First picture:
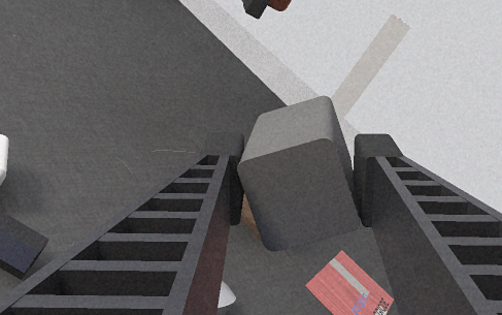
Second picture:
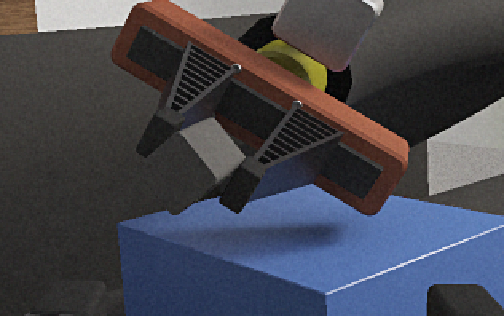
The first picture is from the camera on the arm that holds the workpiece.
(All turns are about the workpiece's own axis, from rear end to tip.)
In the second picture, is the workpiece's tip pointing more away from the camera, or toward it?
toward
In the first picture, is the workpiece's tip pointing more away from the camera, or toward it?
away
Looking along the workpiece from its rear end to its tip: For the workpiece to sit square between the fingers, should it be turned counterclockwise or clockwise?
clockwise
